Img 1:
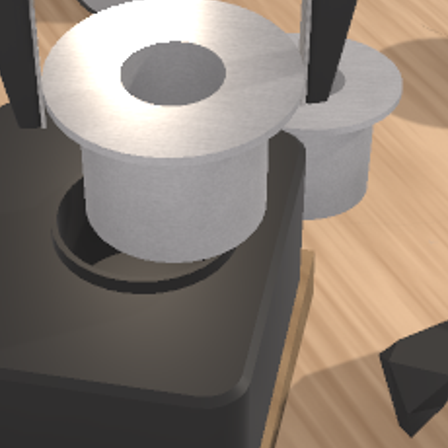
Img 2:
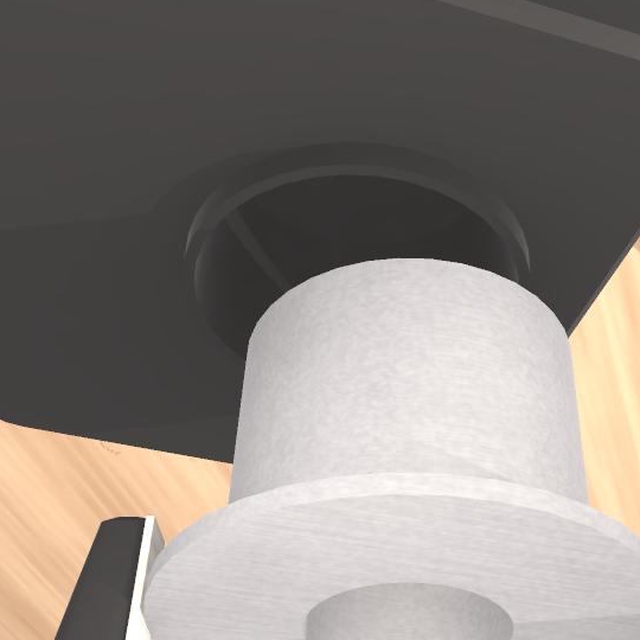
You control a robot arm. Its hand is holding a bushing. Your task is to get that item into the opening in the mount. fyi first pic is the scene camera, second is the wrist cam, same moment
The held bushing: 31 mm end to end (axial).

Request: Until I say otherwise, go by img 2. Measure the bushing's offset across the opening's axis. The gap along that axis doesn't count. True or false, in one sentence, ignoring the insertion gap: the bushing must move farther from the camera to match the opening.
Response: False, it must not move farther from the camera.

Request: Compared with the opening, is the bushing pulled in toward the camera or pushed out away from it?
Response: Pushed out

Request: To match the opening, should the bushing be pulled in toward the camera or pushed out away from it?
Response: Pulled in

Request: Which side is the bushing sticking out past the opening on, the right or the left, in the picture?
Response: right
